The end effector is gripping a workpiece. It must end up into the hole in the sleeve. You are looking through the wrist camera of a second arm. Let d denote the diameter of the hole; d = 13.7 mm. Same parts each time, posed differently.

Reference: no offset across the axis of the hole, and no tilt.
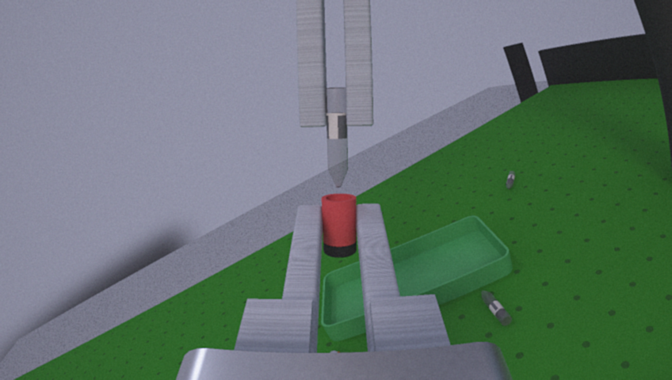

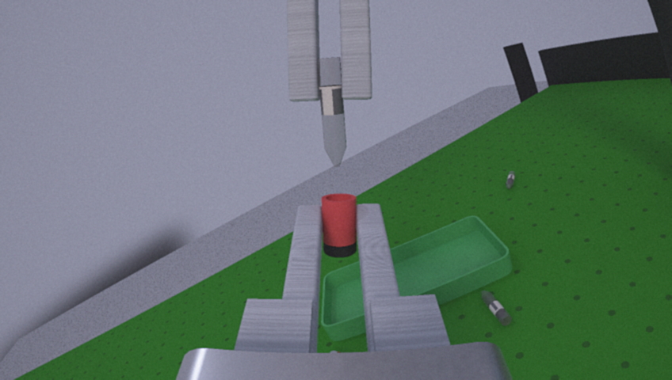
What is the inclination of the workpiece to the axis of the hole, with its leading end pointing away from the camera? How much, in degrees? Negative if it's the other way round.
7
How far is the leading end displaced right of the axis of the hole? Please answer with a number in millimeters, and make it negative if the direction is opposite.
-0.5
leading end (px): (336, 166)
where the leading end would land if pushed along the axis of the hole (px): (337, 204)
